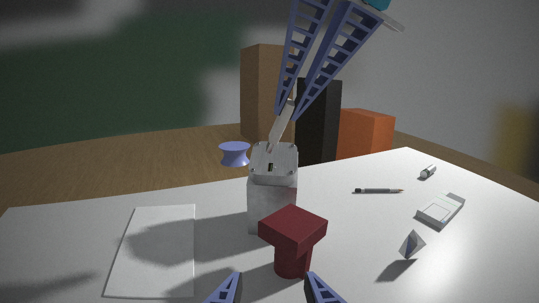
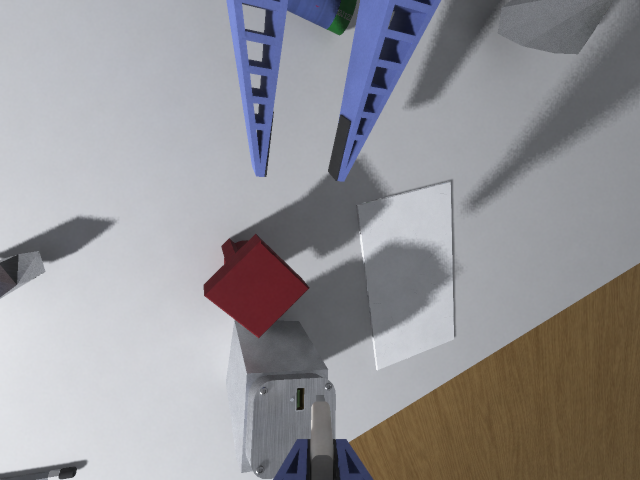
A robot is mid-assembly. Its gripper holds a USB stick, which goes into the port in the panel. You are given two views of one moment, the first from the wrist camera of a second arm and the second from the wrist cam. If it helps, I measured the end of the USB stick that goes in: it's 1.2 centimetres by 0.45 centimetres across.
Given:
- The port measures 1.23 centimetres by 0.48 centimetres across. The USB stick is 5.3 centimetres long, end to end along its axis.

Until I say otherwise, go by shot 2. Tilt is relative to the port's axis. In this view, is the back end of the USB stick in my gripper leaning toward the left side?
Yes
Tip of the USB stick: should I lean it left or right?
Left.
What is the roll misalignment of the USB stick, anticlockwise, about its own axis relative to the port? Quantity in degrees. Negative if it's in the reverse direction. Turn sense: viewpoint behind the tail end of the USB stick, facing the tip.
+3.3
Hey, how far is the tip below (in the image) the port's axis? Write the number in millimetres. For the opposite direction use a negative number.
-3.1
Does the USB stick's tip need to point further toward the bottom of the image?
Yes
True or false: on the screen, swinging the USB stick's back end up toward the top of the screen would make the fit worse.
False
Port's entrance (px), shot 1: (270, 167)
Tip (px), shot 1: (268, 149)
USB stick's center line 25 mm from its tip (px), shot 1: (278, 128)
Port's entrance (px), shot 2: (300, 398)
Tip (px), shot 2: (320, 406)
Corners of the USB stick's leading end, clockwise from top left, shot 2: (316, 394), (324, 394), (324, 417), (316, 417)
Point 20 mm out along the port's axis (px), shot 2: (312, 408)
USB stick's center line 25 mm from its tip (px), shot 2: (321, 432)
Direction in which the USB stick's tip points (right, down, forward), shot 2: [0.00, 0.00, 1.00]
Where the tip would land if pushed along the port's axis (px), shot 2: (301, 393)
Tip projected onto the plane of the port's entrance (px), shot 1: (269, 169)
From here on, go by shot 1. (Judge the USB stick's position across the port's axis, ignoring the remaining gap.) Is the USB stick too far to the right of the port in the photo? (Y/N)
N
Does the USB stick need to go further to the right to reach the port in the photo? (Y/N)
Y
